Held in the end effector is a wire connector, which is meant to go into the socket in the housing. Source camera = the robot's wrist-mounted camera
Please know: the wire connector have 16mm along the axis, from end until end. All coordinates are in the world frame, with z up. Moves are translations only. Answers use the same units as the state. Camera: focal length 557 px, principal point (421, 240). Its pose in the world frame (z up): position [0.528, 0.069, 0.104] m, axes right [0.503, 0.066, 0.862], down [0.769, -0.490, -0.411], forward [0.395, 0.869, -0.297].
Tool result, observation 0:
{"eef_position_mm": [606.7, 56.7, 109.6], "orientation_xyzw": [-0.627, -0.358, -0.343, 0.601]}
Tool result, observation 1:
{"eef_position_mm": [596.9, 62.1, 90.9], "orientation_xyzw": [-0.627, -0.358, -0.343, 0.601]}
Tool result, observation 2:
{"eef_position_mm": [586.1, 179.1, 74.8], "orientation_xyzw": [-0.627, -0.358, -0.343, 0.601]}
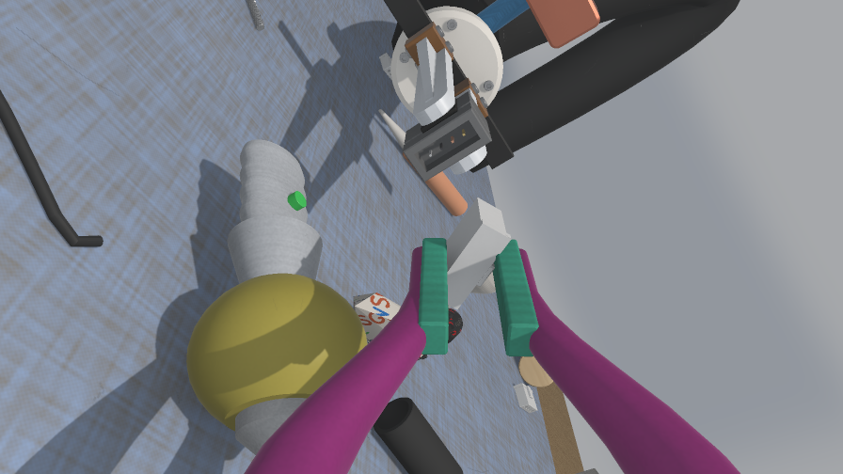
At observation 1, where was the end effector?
[596.9, 62.1, 90.9]
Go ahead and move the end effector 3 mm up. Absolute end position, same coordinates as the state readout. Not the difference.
[586.1, 179.1, 77.8]
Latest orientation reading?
[-0.627, -0.358, -0.343, 0.601]
